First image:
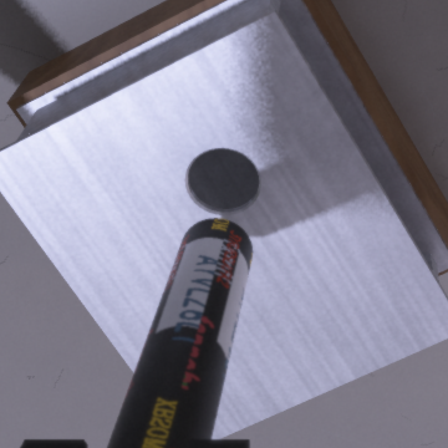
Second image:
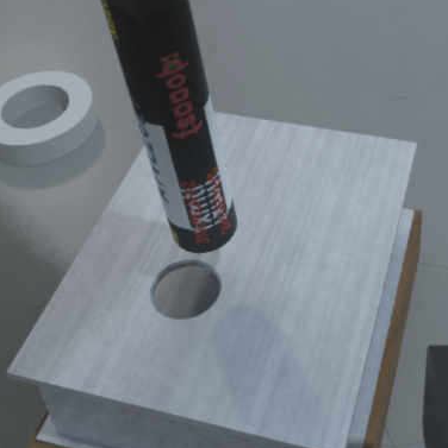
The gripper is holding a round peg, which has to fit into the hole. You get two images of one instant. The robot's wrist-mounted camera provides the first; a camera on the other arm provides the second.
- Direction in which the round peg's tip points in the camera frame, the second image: [0.09, 0.77, 0.63]
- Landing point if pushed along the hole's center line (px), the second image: [212, 266]
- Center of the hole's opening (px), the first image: [223, 182]
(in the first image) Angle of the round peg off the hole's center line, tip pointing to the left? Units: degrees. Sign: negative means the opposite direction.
-1.7
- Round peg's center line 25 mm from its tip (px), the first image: [194, 326]
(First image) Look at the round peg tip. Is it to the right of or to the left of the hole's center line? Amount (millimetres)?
Right, 1.8 mm
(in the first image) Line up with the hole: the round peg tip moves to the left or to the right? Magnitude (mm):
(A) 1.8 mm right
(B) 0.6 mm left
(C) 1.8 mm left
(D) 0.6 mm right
C
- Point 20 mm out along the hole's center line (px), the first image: [208, 241]
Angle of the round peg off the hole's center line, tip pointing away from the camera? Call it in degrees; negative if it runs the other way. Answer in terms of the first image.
3.8
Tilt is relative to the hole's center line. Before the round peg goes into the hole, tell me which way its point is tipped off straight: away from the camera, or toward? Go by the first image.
Away
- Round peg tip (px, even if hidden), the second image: [205, 230]
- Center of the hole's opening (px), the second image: [185, 288]
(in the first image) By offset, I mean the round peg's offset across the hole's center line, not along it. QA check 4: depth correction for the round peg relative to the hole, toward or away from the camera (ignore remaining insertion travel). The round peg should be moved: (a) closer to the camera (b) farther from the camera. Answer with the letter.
a
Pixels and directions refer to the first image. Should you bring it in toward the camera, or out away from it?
In toward the camera
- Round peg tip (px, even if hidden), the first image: [218, 246]
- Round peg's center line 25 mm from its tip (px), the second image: [182, 139]
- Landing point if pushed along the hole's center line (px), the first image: [225, 215]
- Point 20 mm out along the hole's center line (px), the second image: [171, 217]
